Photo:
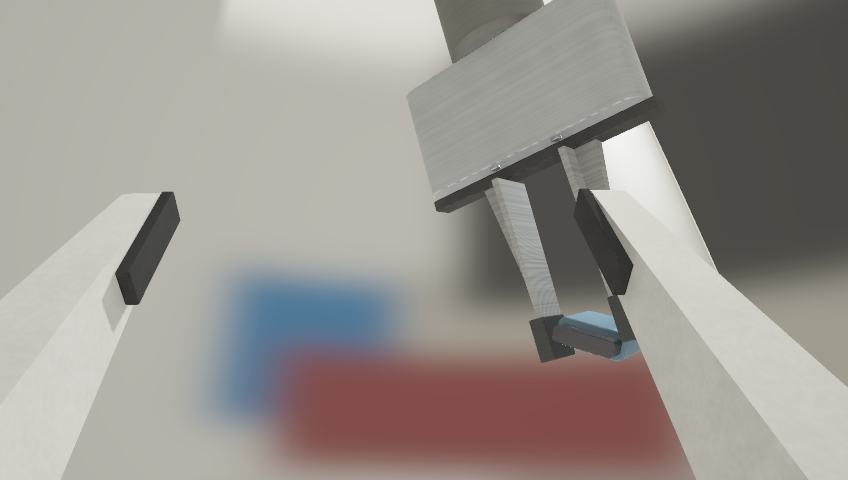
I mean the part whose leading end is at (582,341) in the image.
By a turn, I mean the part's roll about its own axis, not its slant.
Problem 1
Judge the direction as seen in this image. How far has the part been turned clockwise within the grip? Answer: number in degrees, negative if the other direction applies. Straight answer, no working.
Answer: 30
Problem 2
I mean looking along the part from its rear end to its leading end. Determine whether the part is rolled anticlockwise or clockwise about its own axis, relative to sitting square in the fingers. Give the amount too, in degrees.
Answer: Anticlockwise, 30°
